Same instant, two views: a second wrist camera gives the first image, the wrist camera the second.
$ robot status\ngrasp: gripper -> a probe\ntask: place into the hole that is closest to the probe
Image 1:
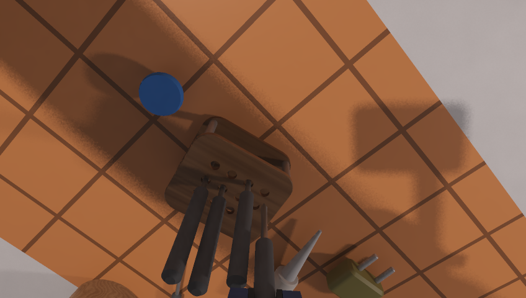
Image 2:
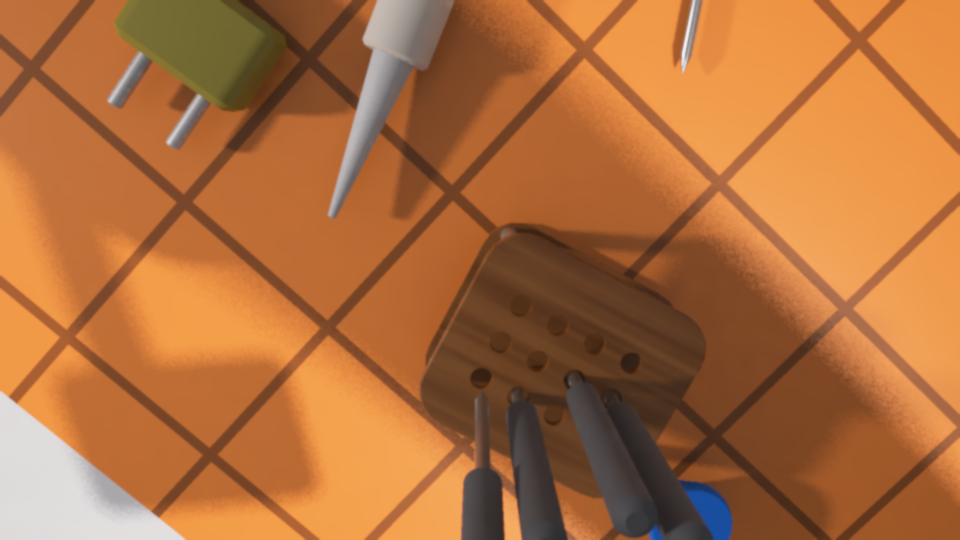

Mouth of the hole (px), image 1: (264, 192)
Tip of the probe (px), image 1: (263, 203)
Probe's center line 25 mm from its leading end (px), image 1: (264, 226)
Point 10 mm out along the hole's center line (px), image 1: (264, 202)
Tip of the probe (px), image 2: (482, 391)
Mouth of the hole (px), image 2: (481, 378)
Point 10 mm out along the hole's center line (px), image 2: (481, 390)
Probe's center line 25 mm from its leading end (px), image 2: (482, 443)
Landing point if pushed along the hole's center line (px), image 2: (481, 377)
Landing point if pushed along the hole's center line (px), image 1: (264, 192)
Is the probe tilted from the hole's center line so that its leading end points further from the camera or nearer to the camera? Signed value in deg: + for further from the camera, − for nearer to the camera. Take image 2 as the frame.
-8
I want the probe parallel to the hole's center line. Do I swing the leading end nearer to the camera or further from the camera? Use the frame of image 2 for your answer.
Further
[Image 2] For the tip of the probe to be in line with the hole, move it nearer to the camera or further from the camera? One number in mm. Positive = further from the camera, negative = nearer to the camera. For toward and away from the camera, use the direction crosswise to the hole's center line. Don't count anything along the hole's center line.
0.2
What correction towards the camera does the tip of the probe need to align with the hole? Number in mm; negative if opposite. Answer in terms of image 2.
-0.2
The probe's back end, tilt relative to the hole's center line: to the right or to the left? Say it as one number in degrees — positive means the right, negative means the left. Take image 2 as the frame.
-1
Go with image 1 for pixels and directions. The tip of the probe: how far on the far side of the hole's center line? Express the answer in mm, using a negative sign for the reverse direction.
0.2
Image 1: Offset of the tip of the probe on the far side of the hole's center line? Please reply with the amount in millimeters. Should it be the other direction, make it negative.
0.2
